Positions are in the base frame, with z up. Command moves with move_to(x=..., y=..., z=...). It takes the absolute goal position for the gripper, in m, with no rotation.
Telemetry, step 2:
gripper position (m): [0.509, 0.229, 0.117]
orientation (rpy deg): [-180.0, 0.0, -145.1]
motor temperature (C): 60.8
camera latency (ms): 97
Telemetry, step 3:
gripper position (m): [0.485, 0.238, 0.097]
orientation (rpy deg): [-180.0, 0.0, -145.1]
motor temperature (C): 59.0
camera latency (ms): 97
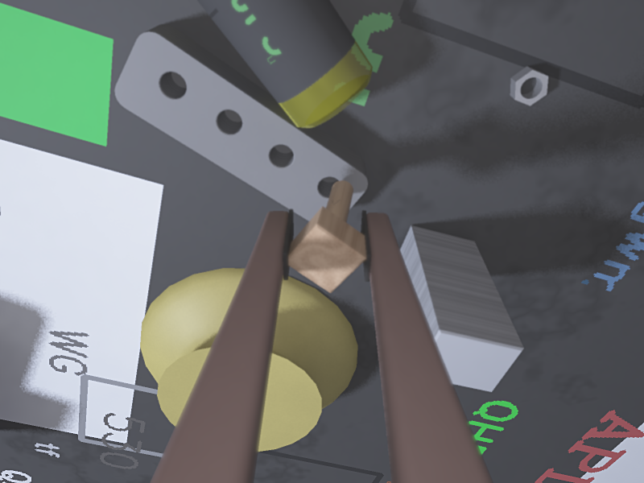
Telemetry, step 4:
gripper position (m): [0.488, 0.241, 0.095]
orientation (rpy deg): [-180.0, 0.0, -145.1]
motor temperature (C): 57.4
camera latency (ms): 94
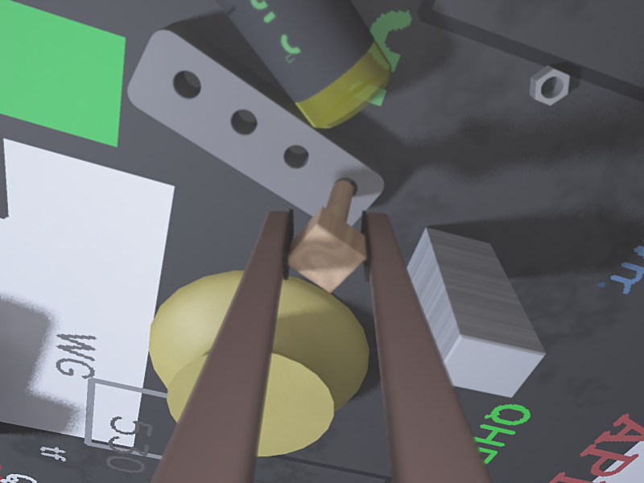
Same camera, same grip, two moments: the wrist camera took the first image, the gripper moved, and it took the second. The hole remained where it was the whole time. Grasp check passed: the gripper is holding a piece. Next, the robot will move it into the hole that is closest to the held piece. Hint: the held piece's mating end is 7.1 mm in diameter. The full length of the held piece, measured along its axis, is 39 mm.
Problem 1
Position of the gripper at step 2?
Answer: [0.509, 0.229, 0.117]

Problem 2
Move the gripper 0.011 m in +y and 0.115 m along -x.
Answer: move_to(x=0.373, y=0.252, z=0.095)
